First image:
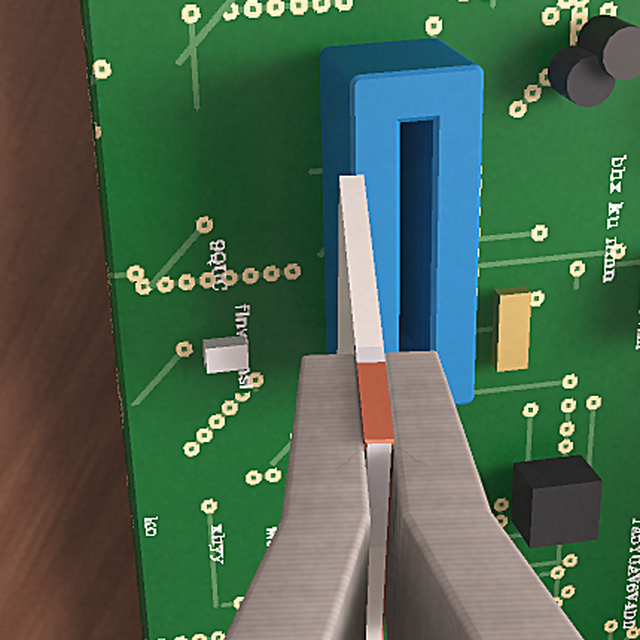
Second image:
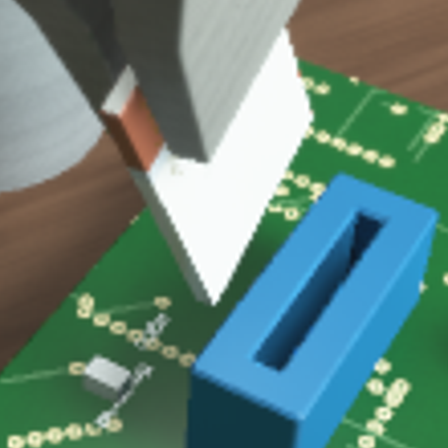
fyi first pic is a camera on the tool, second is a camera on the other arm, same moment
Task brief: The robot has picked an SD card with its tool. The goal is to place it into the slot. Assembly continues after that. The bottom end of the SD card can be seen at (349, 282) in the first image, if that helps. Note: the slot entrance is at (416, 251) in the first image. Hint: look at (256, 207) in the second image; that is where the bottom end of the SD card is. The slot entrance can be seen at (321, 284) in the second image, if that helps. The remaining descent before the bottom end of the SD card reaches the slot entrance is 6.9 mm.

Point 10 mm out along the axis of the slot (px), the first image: (446, 286)
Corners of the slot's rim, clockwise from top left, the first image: (401, 123), (434, 120), (431, 367), (400, 371)
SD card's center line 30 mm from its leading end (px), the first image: (373, 531)
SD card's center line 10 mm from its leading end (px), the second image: (234, 151)
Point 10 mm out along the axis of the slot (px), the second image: (332, 215)
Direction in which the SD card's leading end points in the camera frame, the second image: [0.29, 0.50, 0.82]
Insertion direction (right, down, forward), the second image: [-0.01, 0.69, 0.73]
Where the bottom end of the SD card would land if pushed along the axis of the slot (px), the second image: (251, 254)
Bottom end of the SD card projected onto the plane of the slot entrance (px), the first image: (333, 258)
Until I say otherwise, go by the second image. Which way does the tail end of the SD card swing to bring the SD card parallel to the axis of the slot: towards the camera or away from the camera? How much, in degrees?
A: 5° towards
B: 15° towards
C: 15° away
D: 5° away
C
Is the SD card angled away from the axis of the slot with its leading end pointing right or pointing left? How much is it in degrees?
Right, 15°
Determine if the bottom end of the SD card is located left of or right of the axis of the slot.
Left
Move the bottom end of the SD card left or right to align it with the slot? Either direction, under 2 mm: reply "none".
Right
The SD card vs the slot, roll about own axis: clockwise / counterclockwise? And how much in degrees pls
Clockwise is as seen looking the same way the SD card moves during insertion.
Counterclockwise, 1°
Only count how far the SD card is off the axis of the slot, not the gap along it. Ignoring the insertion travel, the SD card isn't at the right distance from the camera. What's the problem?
It's too far from the camera.
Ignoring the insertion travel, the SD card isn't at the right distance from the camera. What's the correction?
Bring it closer to the camera.
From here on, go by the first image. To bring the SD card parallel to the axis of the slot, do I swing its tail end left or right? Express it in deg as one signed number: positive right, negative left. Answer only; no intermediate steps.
8
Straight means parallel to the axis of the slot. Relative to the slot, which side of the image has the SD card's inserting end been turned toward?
Right
